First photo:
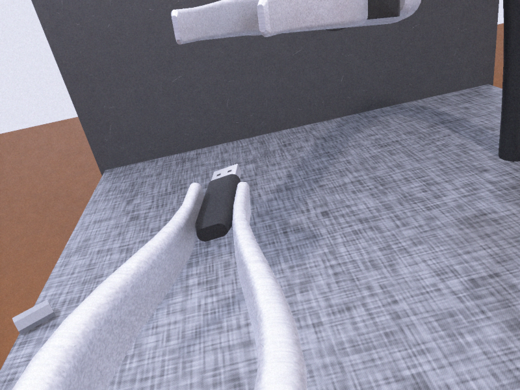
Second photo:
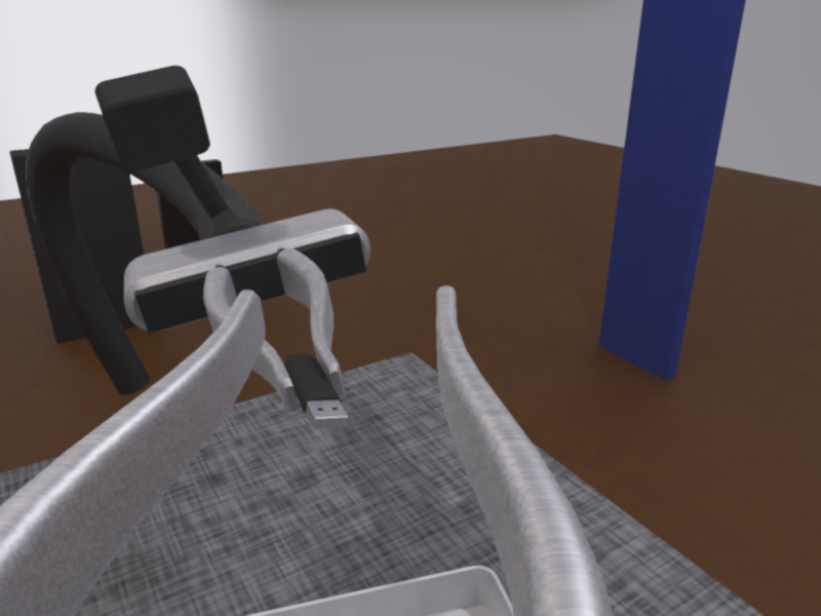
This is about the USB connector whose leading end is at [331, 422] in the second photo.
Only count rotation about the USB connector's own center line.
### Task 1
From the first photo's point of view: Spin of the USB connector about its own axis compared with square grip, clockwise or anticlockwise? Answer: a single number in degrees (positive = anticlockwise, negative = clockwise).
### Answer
+19
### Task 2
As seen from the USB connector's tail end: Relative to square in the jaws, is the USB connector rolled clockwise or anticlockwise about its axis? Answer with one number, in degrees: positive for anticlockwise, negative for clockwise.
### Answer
+19
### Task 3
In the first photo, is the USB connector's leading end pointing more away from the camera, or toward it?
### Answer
Away
